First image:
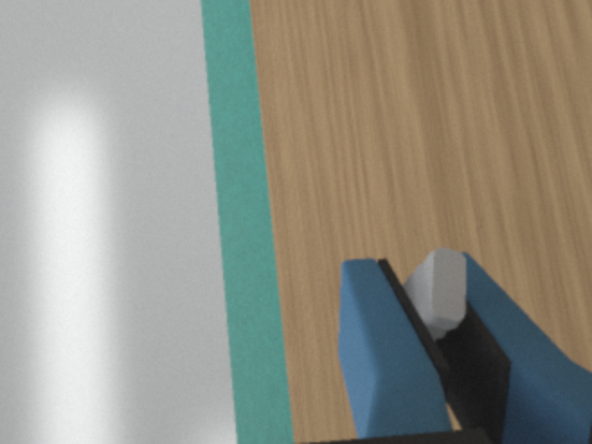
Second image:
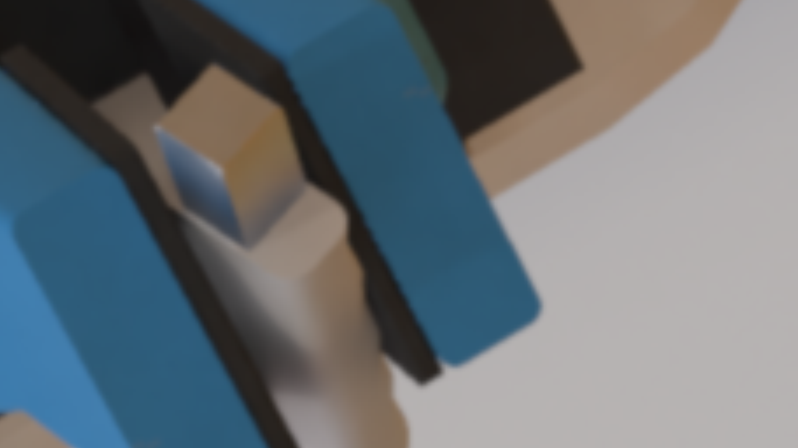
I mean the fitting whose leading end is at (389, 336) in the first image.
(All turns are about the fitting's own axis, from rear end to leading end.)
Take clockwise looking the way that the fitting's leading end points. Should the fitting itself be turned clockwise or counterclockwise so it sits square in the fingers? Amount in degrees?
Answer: 19 degrees counterclockwise
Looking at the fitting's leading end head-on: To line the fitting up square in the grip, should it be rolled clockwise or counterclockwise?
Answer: Clockwise
